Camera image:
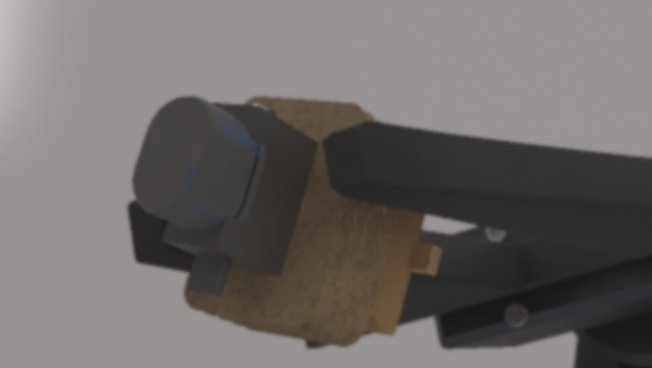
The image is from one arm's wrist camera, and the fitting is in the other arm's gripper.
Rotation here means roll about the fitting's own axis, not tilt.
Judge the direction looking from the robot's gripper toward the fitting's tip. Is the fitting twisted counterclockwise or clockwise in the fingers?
Counterclockwise

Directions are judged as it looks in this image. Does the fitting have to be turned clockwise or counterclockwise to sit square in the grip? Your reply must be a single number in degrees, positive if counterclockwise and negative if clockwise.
22.4
